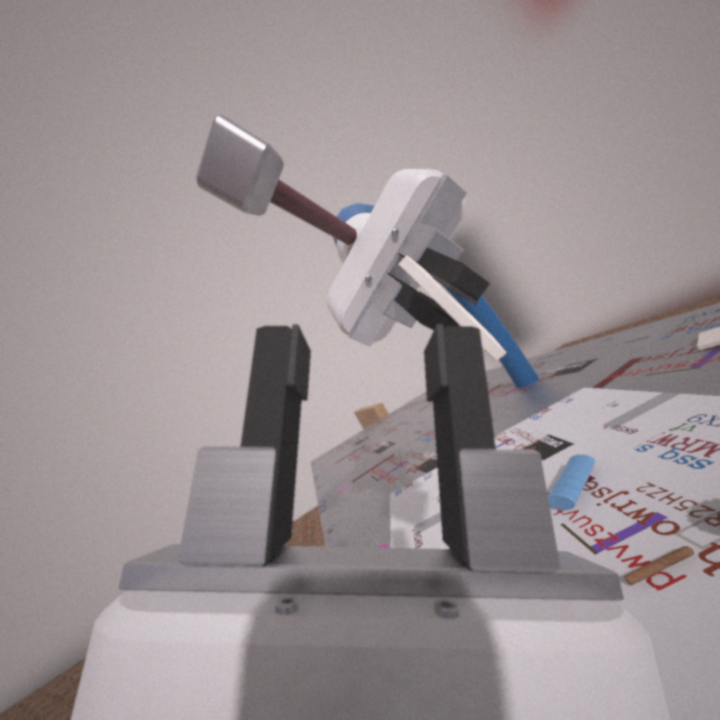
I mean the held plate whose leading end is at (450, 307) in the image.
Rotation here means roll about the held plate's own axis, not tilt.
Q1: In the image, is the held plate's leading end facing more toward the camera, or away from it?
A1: Toward
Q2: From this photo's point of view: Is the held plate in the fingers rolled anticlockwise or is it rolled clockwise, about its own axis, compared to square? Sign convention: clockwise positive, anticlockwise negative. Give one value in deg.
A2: 12
